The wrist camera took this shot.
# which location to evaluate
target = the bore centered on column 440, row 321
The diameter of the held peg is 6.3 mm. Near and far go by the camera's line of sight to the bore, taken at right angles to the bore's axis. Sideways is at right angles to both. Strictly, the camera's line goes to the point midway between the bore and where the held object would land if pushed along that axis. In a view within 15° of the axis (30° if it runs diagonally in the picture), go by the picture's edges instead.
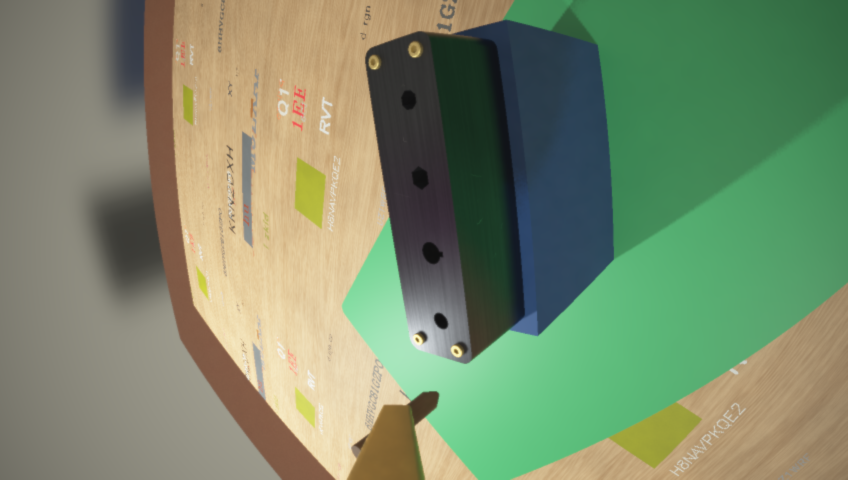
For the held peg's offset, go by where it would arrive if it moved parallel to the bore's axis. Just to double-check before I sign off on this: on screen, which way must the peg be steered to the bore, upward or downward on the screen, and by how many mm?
Upward, 18.3 mm

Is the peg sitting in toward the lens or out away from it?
in
